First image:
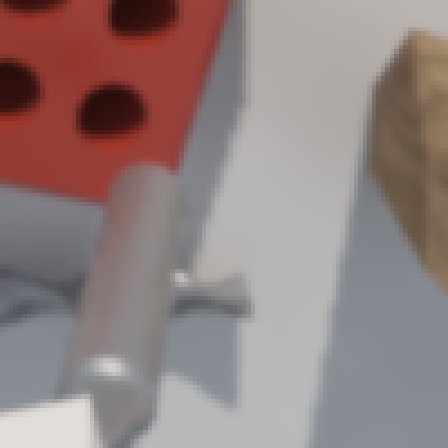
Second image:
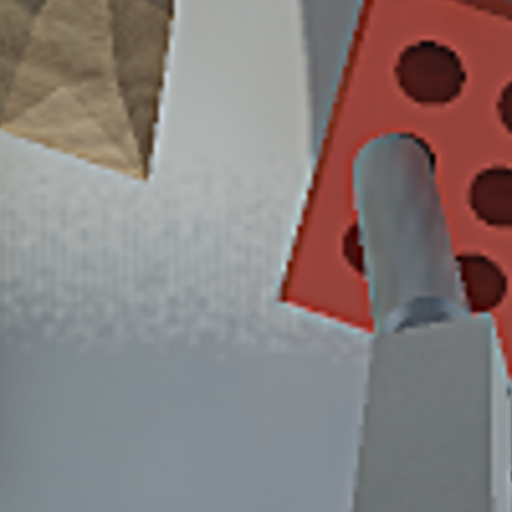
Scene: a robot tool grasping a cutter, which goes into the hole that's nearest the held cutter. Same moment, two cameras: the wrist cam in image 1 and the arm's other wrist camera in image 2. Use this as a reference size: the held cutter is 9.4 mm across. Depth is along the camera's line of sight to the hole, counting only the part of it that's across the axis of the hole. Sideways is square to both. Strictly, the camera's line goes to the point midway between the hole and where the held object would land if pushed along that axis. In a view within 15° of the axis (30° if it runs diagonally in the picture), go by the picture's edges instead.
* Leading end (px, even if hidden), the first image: x=149, y=196
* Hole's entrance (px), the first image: x=111, y=117
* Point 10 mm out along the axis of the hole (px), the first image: x=126, y=147
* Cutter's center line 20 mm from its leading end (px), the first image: x=128, y=296
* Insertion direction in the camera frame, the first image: [-0.16, -0.21, 0.96]
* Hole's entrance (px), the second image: x=430, y=73
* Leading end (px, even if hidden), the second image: x=390, y=167
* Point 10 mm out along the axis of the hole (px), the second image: x=415, y=110
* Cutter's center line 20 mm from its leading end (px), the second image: x=408, y=251
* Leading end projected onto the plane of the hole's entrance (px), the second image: x=429, y=72
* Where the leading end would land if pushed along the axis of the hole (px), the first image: x=111, y=118
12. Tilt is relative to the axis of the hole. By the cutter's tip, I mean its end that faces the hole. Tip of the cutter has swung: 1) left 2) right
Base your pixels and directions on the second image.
1
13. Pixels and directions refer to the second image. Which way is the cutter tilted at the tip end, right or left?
Left
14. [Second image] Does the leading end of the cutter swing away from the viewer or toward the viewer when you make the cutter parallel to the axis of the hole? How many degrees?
Toward, 12°
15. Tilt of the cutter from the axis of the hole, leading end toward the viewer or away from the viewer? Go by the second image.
Away
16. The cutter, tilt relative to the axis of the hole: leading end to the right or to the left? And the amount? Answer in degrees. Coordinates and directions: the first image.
Right, 19°
